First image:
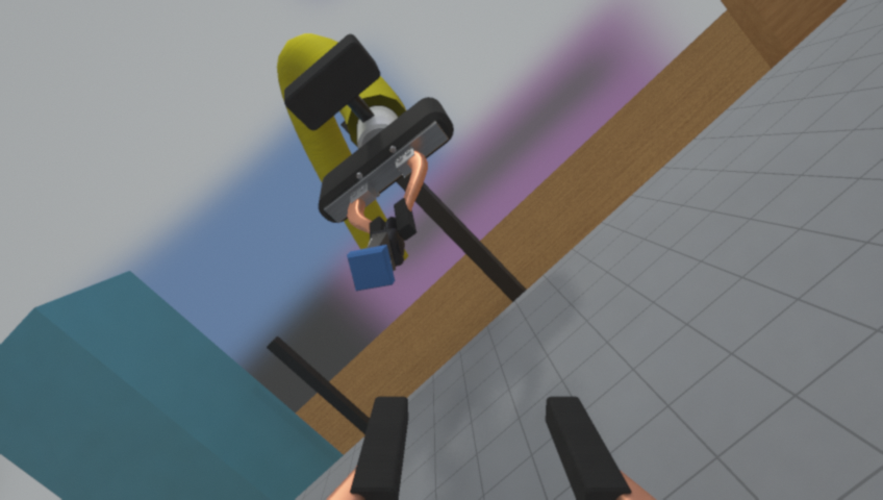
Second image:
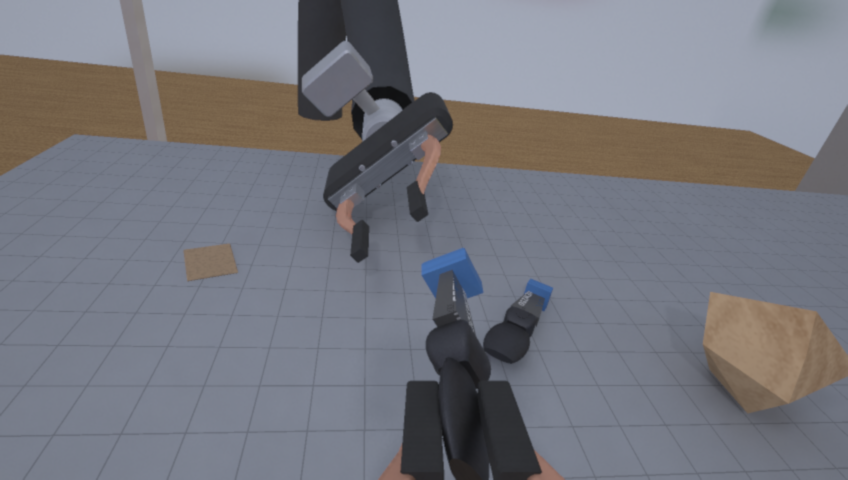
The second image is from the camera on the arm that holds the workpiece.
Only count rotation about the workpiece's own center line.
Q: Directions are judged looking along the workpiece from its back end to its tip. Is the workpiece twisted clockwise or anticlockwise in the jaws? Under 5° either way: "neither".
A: Anticlockwise
